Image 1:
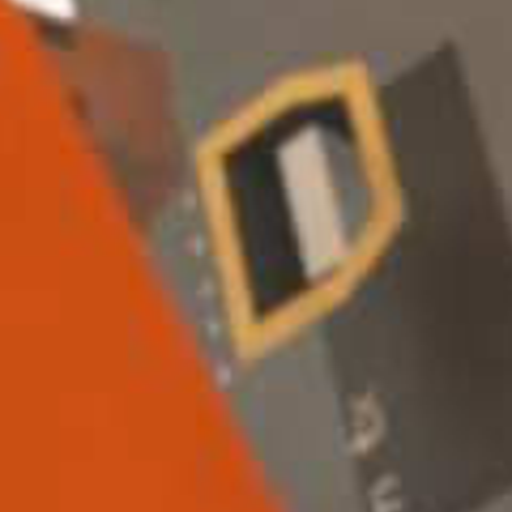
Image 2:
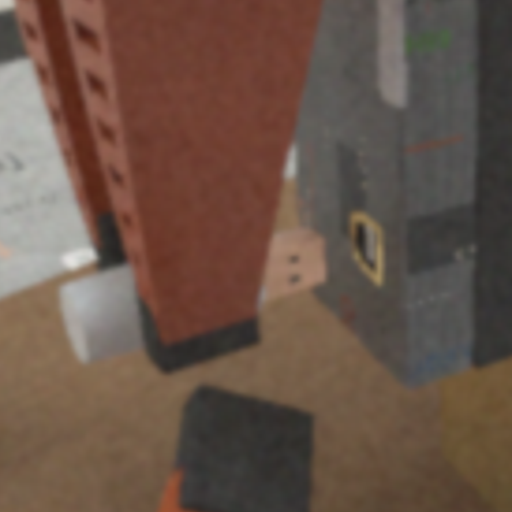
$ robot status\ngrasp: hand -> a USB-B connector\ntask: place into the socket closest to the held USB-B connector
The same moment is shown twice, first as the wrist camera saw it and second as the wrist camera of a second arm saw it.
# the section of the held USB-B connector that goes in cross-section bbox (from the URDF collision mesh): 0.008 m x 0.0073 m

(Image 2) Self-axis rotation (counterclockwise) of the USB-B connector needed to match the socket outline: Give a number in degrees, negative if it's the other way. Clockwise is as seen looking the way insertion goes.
0
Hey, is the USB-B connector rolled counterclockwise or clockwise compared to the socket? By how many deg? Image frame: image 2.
0°
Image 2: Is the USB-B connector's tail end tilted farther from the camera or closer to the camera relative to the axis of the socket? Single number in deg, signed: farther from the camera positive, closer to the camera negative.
-5
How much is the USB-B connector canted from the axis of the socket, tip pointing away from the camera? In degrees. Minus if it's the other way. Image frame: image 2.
5
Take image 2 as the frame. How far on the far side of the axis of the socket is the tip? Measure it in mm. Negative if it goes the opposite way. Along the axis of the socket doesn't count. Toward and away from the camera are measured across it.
-1
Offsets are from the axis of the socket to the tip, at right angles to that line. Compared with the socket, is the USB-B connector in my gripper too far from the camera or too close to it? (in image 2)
It's too close to the camera.
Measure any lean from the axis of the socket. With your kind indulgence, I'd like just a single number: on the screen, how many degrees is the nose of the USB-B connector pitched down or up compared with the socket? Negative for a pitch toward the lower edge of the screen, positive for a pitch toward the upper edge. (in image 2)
+3°
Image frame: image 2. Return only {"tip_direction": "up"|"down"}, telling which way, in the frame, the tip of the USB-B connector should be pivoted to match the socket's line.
{"tip_direction": "down"}
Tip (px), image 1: (129, 155)
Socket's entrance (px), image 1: (298, 196)
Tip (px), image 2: (313, 250)
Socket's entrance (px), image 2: (366, 244)
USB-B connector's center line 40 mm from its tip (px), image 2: (81, 322)
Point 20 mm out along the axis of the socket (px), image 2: (254, 273)
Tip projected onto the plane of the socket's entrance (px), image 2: (366, 236)
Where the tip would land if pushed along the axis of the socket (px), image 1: (305, 227)
